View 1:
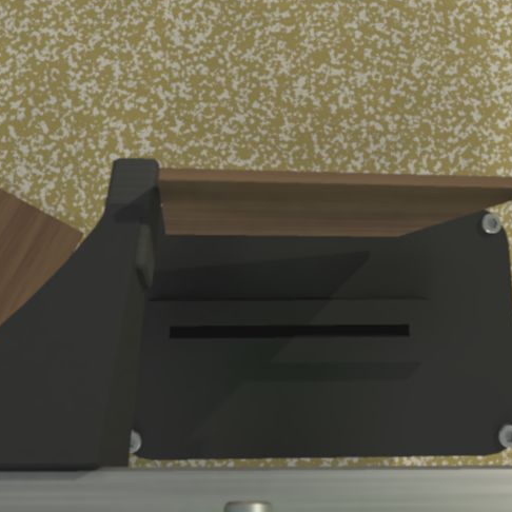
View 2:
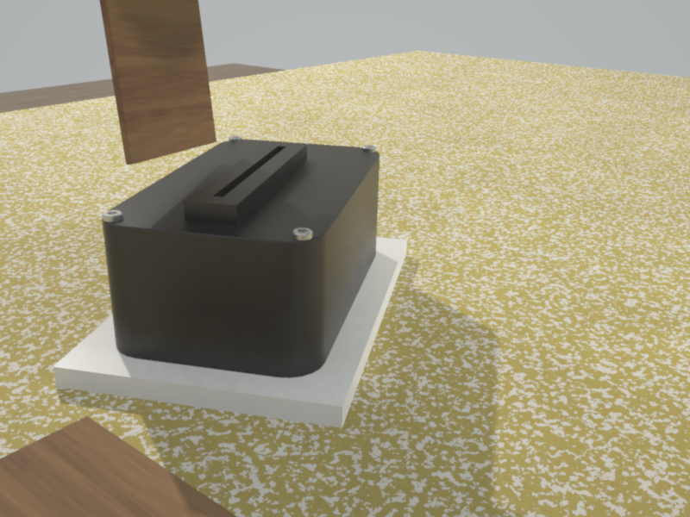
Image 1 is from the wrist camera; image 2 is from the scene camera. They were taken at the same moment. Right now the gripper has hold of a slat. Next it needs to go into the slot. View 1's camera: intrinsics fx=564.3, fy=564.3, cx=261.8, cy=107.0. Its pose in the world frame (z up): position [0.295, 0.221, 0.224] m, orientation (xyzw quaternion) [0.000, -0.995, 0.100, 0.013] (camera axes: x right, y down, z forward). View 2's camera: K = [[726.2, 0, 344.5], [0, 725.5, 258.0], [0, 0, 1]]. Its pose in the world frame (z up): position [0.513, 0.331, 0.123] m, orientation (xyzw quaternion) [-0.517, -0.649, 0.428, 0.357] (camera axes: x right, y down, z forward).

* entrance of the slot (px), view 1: (290, 331)
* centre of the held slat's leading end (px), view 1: (284, 231)
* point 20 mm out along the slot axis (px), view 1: (296, 347)
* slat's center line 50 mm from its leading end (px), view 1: (329, 201)
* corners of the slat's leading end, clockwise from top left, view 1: (168, 226), (393, 229), (394, 236), (168, 234)
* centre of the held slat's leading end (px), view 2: (176, 152)
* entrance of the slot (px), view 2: (253, 168)
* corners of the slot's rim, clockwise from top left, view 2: (212, 196), (277, 146), (286, 146), (223, 197)
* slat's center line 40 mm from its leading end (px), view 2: (159, 31)
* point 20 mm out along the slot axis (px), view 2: (252, 109)
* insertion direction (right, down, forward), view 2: [-0.02, 0.93, 0.38]
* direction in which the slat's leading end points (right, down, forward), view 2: [0.09, 0.97, 0.24]
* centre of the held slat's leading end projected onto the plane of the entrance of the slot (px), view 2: (177, 163)
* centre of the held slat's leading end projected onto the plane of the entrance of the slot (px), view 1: (283, 231)

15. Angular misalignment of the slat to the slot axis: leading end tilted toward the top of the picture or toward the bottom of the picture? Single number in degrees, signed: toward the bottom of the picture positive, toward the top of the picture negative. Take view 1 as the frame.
7.8

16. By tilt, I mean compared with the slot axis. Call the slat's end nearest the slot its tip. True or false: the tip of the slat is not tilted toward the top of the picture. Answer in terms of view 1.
True

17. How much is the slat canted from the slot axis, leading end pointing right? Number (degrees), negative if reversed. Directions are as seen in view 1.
-6.7

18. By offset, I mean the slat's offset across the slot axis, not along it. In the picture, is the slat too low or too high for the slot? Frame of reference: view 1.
It's too high in the picture.

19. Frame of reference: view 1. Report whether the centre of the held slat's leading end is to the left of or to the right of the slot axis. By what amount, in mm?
left, 2 mm

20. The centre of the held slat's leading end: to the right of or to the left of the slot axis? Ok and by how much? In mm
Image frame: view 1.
left, 2 mm

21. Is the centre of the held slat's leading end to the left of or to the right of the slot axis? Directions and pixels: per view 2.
left

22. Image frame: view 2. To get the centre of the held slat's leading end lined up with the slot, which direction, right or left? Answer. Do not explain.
right
